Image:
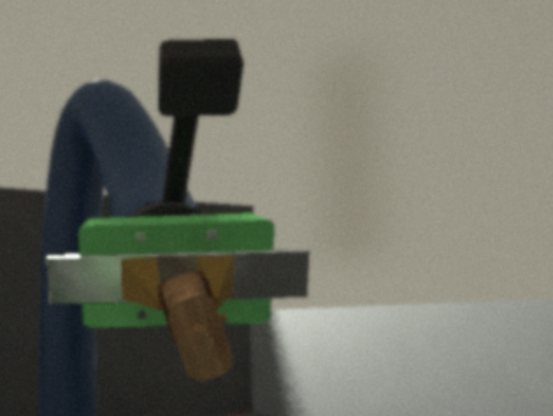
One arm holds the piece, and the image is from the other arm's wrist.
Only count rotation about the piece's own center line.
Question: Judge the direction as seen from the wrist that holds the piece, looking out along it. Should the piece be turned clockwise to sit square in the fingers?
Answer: no
